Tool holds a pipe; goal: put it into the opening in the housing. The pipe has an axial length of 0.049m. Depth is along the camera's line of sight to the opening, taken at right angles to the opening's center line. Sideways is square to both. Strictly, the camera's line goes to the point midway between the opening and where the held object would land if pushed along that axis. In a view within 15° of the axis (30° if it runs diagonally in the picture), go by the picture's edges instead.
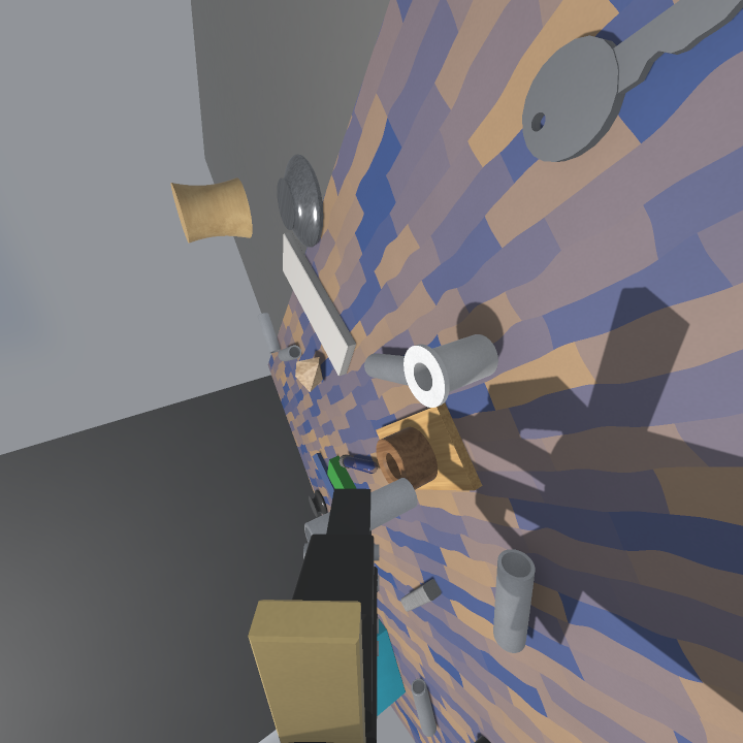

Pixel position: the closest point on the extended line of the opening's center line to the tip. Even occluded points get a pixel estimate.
(384, 470)
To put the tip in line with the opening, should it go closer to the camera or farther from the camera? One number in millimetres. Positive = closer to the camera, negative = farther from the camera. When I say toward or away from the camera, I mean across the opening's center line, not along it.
-15.1
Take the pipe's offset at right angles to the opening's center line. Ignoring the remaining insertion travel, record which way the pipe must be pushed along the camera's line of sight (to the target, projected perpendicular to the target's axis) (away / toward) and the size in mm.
Away, 15.1 mm
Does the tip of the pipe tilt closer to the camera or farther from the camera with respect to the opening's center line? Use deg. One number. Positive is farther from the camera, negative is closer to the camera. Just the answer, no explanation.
3
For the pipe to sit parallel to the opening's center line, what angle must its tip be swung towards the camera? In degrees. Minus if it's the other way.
3
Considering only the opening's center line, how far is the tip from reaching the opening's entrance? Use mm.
4.2 mm
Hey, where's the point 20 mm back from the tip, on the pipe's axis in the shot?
(371, 510)
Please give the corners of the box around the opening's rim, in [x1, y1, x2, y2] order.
[383, 454, 399, 480]
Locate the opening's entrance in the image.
(391, 467)
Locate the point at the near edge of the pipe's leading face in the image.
(414, 489)
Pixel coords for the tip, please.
(408, 492)
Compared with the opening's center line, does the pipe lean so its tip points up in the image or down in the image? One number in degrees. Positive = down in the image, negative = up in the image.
2
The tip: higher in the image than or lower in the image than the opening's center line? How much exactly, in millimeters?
lower, 14.3 mm
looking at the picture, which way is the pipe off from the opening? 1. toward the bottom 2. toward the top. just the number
1
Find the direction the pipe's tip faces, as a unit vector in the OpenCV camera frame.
[0.85, -0.24, 0.47]
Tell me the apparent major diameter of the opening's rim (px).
29 px
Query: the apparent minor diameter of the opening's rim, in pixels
11 px
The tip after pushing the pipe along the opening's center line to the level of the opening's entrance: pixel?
(415, 488)
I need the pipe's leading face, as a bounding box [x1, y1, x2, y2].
[399, 477, 417, 507]
